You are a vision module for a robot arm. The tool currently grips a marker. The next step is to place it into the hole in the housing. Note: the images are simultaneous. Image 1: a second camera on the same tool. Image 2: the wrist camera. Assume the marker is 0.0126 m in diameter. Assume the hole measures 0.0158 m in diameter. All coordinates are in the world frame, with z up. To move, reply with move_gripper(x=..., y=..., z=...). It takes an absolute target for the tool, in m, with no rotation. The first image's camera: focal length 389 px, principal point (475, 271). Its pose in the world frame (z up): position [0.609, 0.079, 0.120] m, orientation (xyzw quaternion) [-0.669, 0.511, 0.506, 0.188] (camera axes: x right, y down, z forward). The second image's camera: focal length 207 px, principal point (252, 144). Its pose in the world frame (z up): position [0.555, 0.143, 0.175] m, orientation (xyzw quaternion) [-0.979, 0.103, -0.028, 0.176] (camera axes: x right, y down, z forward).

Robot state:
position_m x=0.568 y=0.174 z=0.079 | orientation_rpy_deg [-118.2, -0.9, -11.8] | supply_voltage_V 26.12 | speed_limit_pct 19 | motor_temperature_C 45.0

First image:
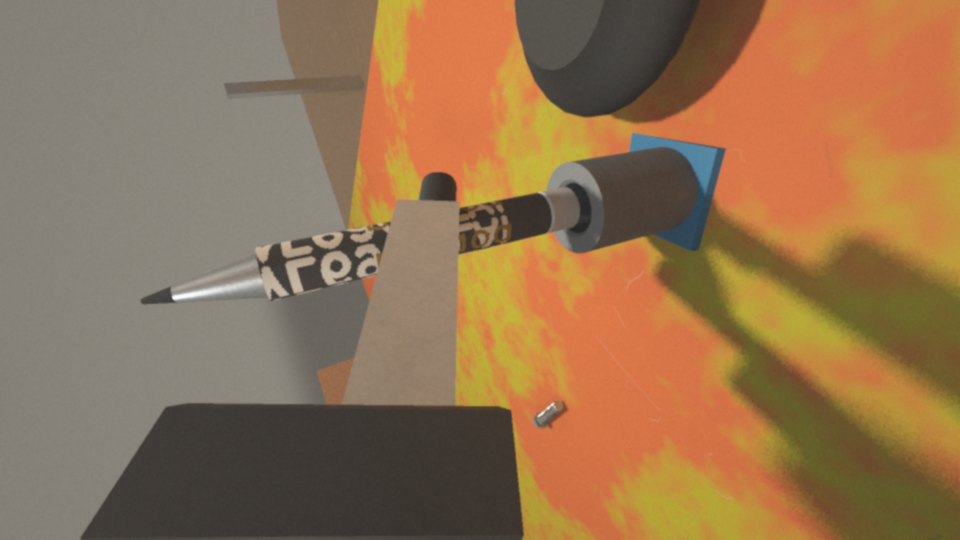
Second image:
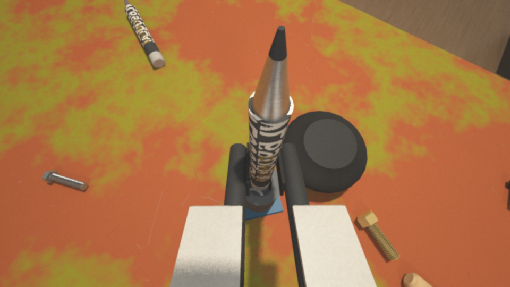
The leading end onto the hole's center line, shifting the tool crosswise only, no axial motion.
move_gripper(x=0.568, y=0.173, z=0.079)
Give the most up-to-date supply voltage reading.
26.12 V
